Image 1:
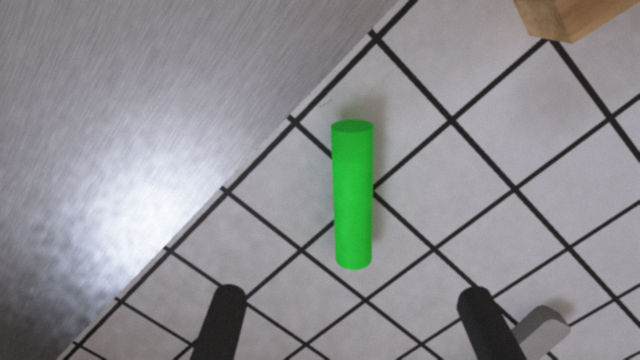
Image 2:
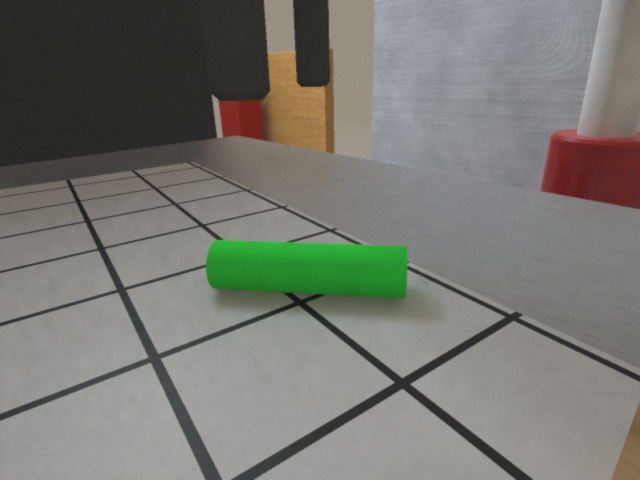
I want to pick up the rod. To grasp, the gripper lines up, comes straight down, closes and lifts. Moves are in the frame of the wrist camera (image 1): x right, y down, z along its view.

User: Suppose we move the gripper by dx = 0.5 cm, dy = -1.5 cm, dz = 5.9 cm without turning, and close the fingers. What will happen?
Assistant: It slips out of the fingers as they lift.

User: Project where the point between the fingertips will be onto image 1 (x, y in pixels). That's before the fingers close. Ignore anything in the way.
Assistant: (351, 233)

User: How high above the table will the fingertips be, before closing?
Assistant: 1.6 cm

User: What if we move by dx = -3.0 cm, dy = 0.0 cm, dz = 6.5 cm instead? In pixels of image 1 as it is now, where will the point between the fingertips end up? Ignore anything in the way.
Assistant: (284, 260)

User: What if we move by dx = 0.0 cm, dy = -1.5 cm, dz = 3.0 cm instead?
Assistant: (345, 242)

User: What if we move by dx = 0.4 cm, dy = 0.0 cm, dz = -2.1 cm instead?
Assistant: (370, 318)
